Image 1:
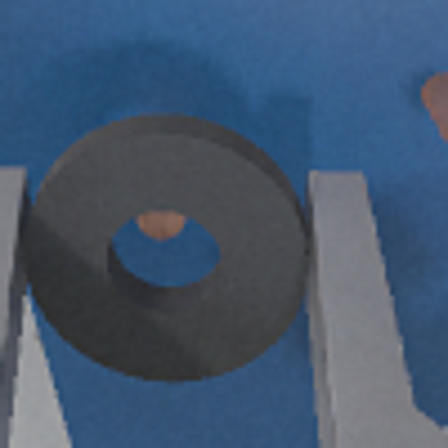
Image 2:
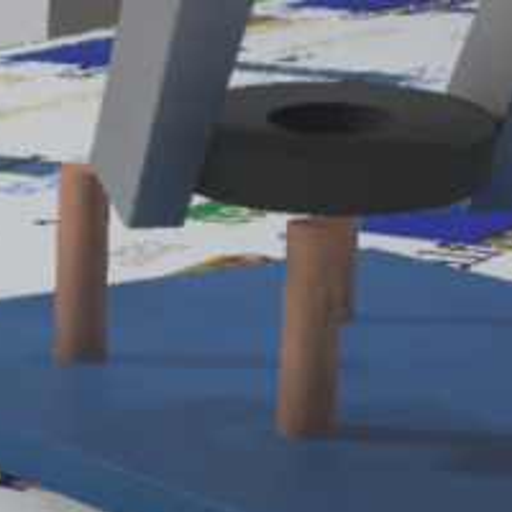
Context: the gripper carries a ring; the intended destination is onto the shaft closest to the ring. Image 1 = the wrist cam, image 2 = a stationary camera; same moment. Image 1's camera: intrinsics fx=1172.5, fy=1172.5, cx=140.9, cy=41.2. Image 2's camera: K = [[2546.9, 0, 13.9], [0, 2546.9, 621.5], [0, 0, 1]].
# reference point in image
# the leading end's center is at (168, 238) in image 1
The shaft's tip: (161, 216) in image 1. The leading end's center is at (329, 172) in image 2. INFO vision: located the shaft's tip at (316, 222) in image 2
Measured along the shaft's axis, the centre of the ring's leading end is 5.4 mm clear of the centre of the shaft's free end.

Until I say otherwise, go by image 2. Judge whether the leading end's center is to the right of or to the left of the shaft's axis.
Right

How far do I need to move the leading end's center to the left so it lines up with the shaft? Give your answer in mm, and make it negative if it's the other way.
1

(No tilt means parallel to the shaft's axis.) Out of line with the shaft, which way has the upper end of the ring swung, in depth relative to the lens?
Toward the lens

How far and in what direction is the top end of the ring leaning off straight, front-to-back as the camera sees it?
6° toward the camera
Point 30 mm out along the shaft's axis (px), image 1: (153, 338)
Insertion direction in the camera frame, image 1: [0.04, -0.28, 0.96]
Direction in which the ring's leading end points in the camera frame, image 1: [0.10, -0.36, 0.93]
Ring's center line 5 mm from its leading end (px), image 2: (331, 125)
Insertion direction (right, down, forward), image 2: [-0.01, 0.94, 0.33]
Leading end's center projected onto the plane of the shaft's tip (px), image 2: (327, 222)
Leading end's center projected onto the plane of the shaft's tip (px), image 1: (169, 219)
